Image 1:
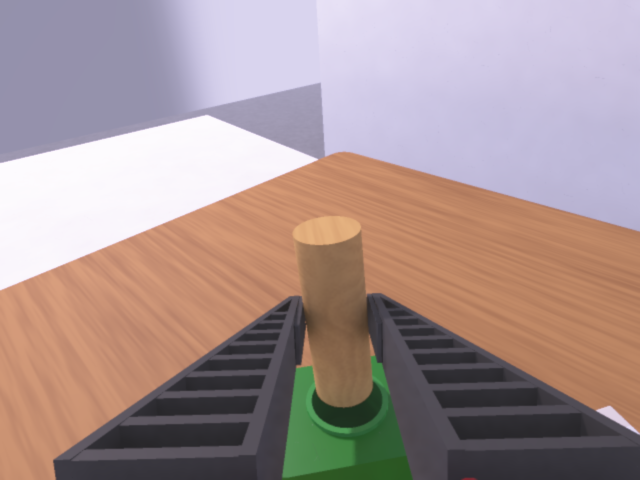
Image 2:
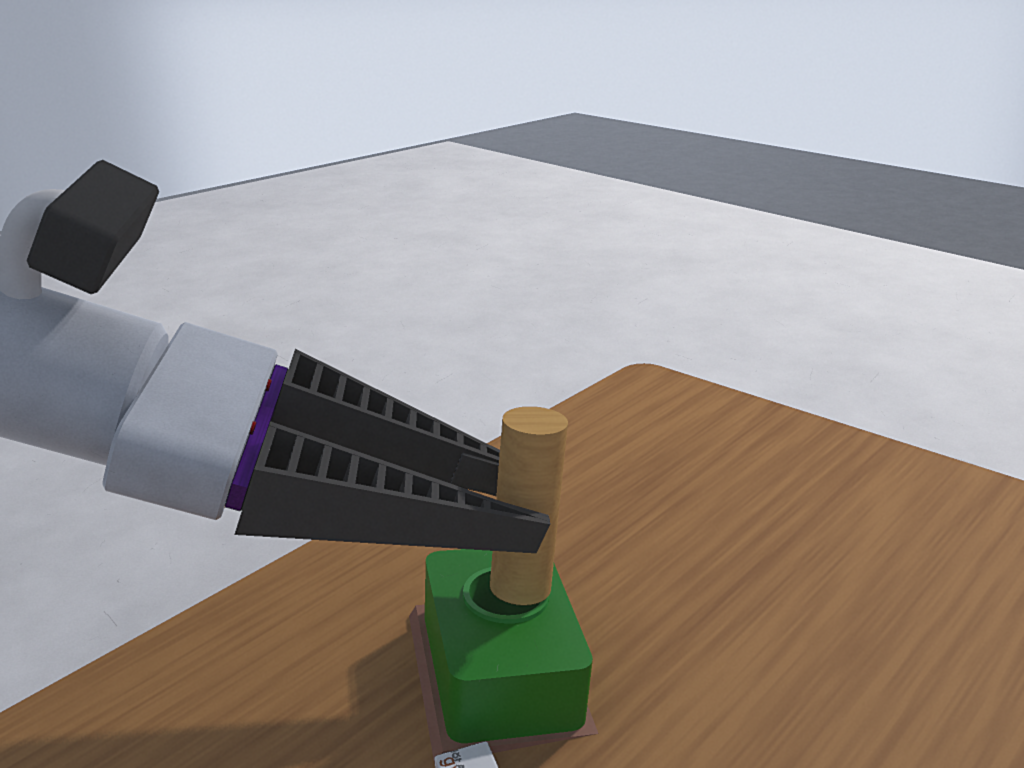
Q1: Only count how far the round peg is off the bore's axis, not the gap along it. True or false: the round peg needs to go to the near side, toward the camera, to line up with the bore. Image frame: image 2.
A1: True
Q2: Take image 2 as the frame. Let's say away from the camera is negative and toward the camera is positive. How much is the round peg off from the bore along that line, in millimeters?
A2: -1.4 mm
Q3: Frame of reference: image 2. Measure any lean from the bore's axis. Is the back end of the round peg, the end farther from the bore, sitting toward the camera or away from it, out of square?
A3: Away from it
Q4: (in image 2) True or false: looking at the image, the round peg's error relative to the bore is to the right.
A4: True
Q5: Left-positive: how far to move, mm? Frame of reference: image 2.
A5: 5.8 mm
